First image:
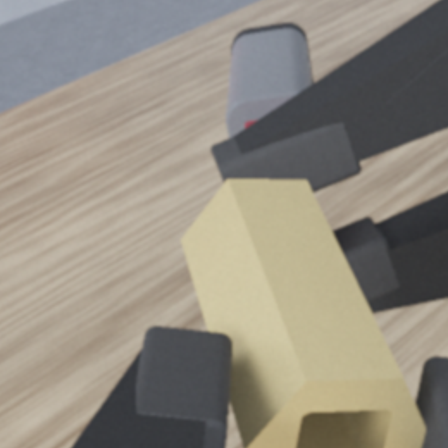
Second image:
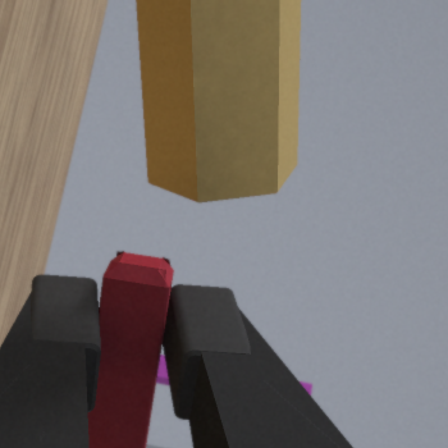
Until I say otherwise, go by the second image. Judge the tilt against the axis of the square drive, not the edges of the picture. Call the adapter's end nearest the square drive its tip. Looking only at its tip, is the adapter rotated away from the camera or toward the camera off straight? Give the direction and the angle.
Away from the camera, 11°
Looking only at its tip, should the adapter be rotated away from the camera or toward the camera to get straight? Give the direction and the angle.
Toward the camera, 11°
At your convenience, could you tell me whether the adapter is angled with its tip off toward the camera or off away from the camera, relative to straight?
Away
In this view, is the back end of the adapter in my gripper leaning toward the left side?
Yes
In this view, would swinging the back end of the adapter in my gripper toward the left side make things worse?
Yes
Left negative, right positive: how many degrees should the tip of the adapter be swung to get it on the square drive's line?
-11°
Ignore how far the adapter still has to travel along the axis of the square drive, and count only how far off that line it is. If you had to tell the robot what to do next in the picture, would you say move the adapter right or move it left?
I'd say move it left.
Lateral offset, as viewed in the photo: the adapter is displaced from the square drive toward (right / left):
Right
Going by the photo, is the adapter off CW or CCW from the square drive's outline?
It's off 16° CW.
